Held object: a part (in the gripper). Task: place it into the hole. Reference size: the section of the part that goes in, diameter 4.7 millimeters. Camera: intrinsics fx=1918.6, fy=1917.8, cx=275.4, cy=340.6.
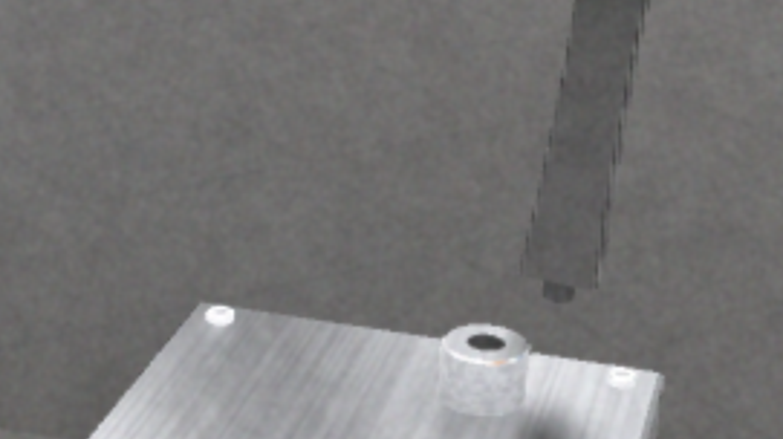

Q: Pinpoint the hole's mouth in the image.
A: x=486, y=342

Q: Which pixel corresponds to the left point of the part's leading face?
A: x=540, y=293

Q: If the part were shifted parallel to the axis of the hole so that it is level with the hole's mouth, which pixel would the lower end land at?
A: x=556, y=303

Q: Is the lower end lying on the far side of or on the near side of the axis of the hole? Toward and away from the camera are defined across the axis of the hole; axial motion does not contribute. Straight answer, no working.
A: far side

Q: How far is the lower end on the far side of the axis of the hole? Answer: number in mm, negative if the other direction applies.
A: 14.9

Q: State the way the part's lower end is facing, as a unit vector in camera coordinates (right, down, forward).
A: [-0.10, 0.88, 0.46]

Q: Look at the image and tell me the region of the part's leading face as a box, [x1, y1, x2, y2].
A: [540, 288, 573, 303]

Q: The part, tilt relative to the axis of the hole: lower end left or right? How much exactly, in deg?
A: left, 4°

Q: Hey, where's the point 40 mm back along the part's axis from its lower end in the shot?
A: x=608, y=25

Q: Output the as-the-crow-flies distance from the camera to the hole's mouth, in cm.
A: 26.2 cm
